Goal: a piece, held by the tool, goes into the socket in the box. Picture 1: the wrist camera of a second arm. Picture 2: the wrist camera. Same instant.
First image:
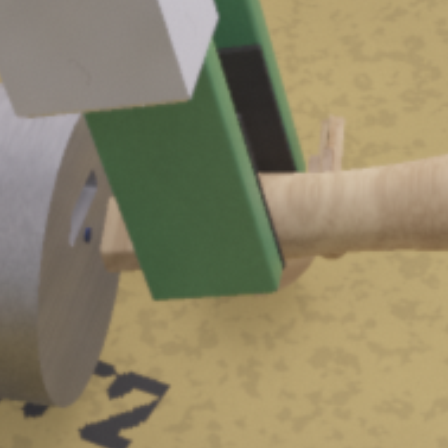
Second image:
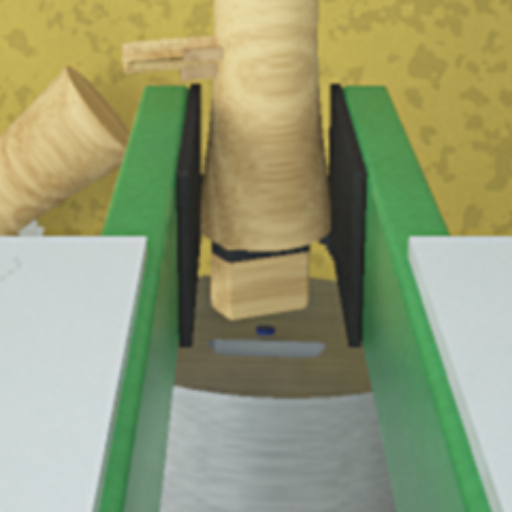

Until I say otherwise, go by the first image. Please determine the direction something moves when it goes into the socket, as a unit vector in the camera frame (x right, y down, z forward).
[-0.98, -0.11, 0.18]

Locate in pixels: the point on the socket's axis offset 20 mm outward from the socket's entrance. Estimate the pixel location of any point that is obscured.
(241, 223)

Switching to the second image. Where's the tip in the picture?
(264, 306)

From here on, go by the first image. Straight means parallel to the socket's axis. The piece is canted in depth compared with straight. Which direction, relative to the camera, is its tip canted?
Away from the camera

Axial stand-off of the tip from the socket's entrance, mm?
3 mm

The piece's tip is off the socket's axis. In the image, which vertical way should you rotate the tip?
Up

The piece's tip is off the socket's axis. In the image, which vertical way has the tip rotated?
Down

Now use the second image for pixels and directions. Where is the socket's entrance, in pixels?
(266, 348)

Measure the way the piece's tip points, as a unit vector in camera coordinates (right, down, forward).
[0.00, 0.97, 0.24]

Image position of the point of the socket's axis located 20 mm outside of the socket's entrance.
(272, 148)

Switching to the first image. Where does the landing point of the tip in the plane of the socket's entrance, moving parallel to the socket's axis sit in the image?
(86, 228)

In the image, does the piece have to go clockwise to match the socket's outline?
Yes.

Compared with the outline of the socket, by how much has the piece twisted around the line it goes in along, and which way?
Anticlockwise, 17°.

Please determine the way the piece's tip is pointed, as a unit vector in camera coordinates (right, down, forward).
[-0.95, 0.09, 0.29]

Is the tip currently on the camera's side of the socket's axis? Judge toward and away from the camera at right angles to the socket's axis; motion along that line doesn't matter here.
No

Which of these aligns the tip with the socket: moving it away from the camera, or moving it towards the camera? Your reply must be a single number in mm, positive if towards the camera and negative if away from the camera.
+3

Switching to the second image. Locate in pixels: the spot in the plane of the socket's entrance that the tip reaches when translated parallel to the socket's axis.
(263, 334)

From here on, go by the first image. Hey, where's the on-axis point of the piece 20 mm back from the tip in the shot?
(261, 218)

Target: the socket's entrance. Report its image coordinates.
(83, 204)

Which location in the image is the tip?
(108, 231)

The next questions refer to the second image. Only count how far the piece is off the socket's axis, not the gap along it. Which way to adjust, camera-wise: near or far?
Near.

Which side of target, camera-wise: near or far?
Far.

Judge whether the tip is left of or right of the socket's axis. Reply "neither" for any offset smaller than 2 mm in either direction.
neither

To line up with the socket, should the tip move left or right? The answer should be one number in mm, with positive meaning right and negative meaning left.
0
